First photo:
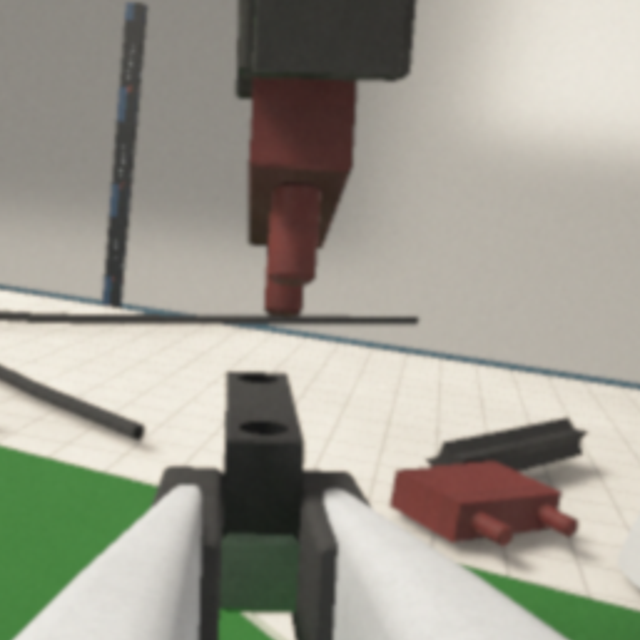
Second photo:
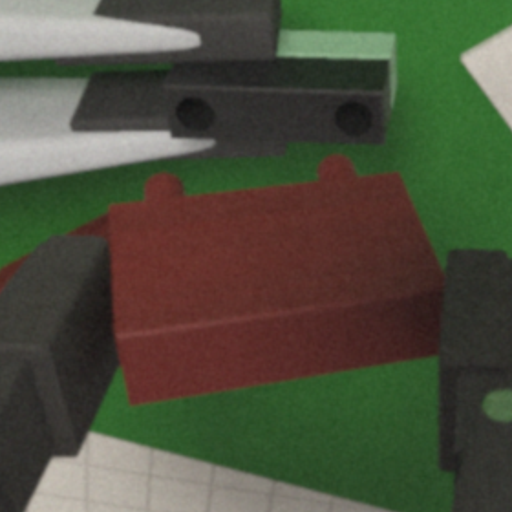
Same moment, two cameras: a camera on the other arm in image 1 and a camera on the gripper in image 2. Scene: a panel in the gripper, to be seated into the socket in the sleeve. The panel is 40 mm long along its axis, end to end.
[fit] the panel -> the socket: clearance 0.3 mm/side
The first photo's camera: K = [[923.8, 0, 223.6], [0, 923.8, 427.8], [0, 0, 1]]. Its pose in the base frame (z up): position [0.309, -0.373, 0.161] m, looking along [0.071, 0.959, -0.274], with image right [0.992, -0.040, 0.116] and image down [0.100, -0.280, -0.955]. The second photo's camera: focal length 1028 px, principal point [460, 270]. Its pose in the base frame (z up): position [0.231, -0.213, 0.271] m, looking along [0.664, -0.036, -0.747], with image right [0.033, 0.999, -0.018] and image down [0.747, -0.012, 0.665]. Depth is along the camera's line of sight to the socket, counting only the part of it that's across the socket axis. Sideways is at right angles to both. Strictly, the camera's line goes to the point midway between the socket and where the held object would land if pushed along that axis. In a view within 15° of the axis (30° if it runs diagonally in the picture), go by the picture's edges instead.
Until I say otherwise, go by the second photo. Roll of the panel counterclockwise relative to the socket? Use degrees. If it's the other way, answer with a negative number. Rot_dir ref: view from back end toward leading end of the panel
-2

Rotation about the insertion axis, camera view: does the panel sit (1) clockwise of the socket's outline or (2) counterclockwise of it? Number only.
1

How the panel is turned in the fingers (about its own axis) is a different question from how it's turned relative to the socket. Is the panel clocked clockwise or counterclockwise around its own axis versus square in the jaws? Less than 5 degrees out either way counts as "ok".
ok

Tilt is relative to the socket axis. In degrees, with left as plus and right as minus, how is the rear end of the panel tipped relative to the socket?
-18°

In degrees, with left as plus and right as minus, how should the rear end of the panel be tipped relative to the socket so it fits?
+18°

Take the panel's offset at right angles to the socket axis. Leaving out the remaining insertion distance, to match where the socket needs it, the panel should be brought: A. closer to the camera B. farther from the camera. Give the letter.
A

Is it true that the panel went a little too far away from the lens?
Yes

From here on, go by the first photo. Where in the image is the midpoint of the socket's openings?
[260, 400]

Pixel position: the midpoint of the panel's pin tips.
[286, 300]

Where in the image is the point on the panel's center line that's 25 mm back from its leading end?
[297, 114]

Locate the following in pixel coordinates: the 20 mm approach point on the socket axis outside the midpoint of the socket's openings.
[266, 255]

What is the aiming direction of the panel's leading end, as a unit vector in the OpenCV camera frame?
[-0.06, 1.00, -0.02]

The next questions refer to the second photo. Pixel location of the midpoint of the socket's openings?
[274, 116]

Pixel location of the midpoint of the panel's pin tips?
[251, 177]

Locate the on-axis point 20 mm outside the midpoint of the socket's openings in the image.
[249, 181]

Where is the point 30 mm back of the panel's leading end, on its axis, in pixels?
[280, 299]

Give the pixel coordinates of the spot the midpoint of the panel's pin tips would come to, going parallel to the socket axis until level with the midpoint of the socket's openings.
[268, 132]

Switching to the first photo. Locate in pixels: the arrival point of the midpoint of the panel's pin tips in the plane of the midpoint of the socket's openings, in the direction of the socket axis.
[281, 403]

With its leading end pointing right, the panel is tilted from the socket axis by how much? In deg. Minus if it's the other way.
-1
